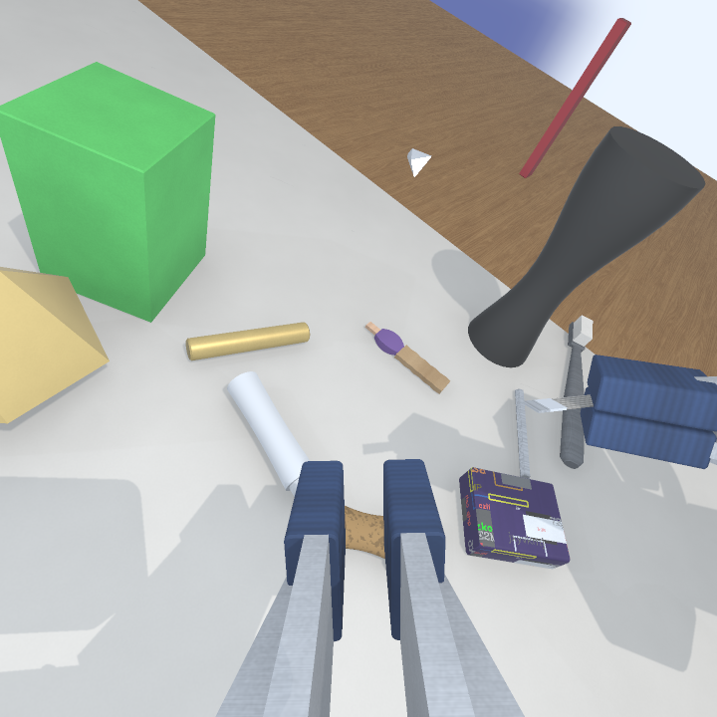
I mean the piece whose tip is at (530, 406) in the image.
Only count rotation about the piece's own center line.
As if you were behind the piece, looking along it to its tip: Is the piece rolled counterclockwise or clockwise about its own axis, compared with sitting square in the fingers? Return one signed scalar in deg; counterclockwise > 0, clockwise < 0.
0
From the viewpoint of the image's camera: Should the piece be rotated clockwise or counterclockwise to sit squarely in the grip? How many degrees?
0°
